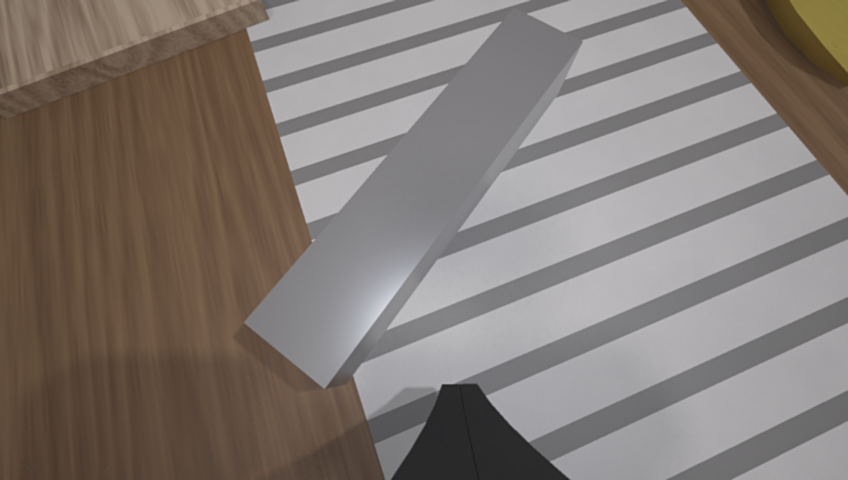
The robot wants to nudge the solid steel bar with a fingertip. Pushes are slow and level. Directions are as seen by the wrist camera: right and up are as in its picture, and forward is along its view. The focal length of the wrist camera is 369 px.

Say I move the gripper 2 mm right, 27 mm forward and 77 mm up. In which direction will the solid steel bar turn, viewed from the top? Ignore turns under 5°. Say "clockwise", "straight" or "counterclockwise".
straight
